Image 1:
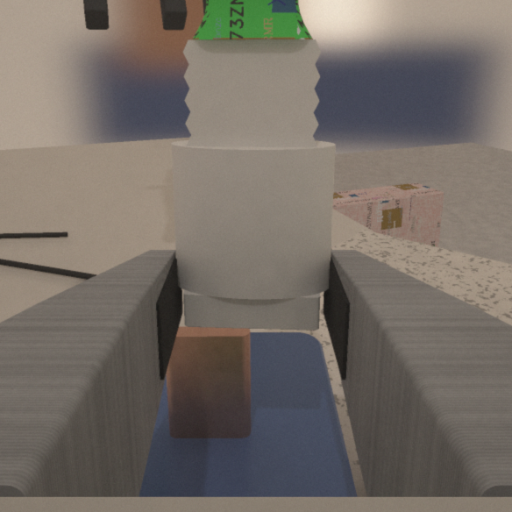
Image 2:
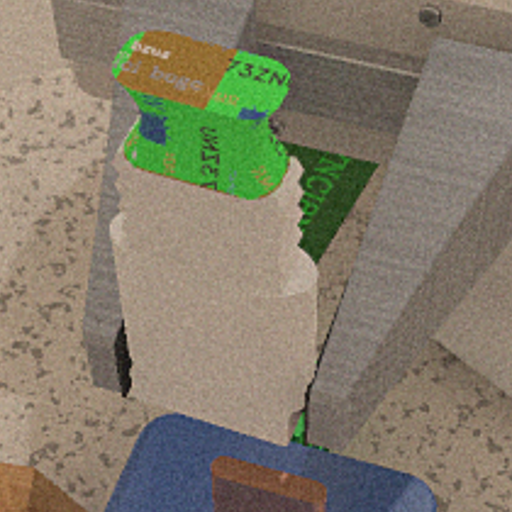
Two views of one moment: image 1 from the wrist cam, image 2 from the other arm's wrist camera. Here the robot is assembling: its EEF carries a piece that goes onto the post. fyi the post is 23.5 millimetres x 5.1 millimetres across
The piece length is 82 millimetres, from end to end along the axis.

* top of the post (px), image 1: (206, 331)
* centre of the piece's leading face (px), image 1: (252, 315)
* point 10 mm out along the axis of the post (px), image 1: (205, 297)
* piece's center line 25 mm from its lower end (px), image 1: (252, 219)
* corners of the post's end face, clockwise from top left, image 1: (165, 326), (249, 326), (249, 336), (162, 336)
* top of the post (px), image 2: (268, 479)
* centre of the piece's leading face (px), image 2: (222, 396)
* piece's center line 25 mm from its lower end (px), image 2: (216, 316)
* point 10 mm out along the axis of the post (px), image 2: (268, 450)
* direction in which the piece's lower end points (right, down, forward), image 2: [-0.01, 0.53, 0.85]
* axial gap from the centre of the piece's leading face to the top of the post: 10 mm
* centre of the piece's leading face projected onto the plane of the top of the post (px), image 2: (223, 425)
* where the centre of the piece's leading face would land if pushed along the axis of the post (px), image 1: (252, 350)
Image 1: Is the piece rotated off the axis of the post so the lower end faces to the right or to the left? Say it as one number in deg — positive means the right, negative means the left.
0
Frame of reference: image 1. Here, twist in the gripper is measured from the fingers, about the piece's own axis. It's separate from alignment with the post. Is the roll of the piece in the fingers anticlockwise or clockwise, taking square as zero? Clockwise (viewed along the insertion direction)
clockwise
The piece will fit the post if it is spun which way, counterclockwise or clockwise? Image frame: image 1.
counterclockwise
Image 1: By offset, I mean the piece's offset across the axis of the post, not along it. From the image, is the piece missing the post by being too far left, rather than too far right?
No
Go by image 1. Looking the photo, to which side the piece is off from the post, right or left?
Right
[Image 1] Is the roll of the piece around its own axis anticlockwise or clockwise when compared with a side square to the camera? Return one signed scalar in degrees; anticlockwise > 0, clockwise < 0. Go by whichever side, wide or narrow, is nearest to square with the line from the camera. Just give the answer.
-3
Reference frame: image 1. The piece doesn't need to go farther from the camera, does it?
Yes, it does.
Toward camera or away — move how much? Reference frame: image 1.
10 mm away from the camera.
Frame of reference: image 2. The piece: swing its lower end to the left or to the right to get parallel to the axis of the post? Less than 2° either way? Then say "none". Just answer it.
none
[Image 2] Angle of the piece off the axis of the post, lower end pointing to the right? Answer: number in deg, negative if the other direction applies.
1
